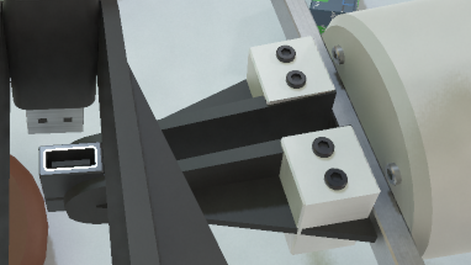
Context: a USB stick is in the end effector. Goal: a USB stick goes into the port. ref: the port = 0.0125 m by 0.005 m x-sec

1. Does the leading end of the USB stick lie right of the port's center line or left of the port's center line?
left

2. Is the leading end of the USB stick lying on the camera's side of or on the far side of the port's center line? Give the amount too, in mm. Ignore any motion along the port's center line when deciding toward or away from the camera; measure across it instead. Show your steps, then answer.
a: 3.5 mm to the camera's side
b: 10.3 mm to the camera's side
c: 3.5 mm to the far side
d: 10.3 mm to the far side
Tip at [55, 124], port at [70, 158]
Gap along the axis ≈ 23.5 mm
Pushed straight in, it lands at [63, 172]
Its miss has a component of 12.9 px towards the camera
Scale that way ≈ 3.68 px/mm
Offset = 12.9 / 3.68 = 3.5 mm
Answer: a
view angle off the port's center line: 27 deg
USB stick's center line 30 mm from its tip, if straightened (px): [41, 41]
